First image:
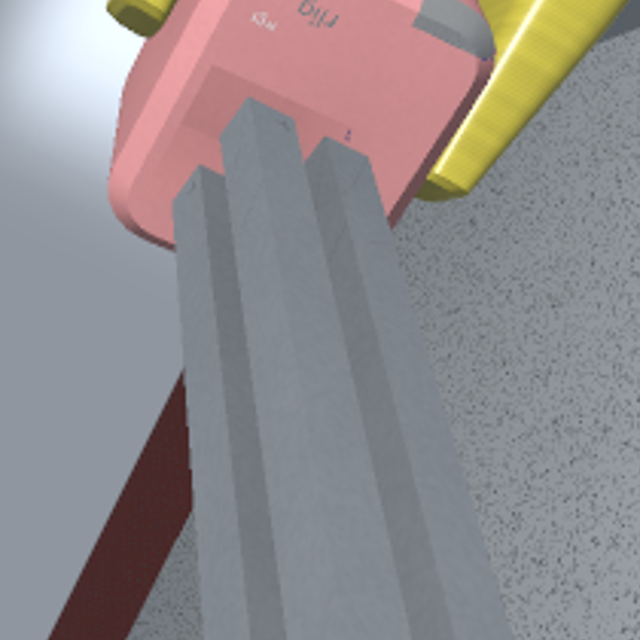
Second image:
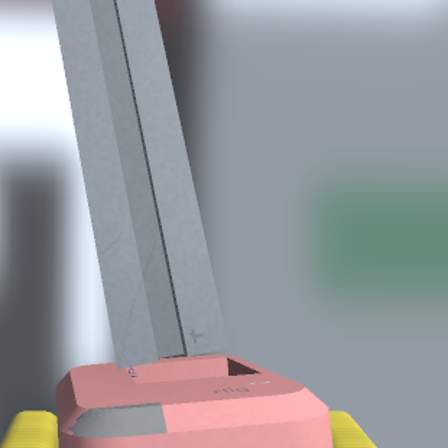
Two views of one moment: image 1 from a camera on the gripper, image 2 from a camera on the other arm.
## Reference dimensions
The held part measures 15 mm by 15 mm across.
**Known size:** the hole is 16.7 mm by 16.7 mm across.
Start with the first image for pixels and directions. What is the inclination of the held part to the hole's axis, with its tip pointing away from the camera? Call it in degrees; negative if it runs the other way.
-6

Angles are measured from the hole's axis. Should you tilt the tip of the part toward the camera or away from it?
away

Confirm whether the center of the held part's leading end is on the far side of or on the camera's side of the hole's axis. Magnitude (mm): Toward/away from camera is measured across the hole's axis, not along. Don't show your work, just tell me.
far side, 1.2 mm

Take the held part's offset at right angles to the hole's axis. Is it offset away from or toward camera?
Away

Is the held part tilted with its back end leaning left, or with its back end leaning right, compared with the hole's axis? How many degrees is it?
right, 4°

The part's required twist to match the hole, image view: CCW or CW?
CCW

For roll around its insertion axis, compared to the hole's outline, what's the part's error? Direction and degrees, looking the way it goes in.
Clockwise 6°
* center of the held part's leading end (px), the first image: x=269, y=179
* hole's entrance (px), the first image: x=248, y=161
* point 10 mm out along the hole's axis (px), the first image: x=249, y=207
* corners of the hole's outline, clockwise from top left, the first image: x=212, y=64, x=355, y=129, x=281, y=250, x=143, y=191
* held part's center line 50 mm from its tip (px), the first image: x=339, y=559
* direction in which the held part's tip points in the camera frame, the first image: [-0.07, -0.56, 0.83]
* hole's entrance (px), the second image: x=186, y=369
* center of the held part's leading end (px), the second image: x=168, y=354
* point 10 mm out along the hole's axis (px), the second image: x=180, y=298
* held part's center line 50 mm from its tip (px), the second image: x=106, y=35
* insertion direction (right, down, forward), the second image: [0.07, 0.99, -0.16]
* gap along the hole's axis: 2.3 mm
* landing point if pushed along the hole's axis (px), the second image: x=169, y=370
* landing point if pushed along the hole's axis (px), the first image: x=268, y=169
